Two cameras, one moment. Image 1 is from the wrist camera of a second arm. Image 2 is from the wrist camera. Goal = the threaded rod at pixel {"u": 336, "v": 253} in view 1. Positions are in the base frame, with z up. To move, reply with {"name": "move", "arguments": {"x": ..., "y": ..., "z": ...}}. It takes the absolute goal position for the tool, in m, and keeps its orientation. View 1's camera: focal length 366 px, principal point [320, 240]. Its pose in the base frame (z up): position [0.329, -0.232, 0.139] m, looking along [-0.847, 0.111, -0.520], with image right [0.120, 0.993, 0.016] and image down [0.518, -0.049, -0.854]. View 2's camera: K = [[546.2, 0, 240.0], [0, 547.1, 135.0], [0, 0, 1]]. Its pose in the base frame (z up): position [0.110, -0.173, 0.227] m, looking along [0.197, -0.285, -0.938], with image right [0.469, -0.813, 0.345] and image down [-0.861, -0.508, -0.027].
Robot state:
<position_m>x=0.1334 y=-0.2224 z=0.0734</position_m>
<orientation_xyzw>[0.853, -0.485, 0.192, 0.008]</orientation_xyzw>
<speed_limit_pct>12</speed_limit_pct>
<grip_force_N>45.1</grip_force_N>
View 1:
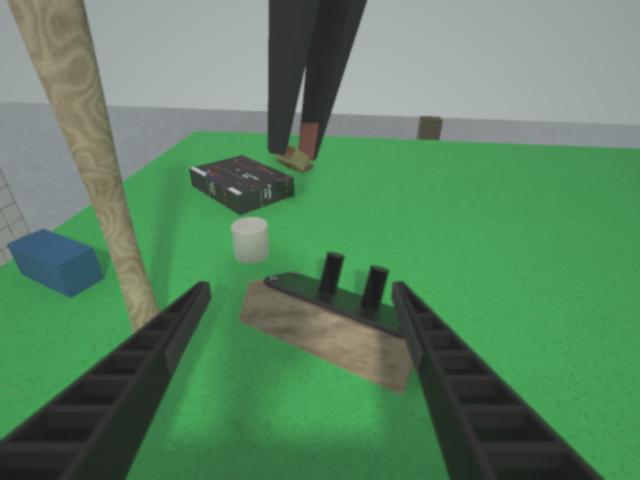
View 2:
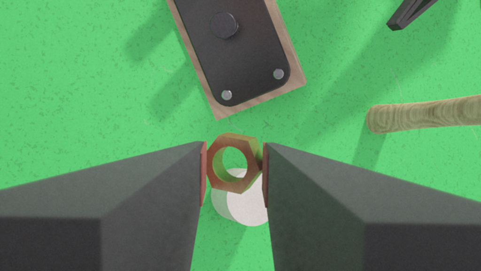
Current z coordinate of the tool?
0.0734

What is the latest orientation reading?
[0.853, -0.485, 0.192, 0.008]
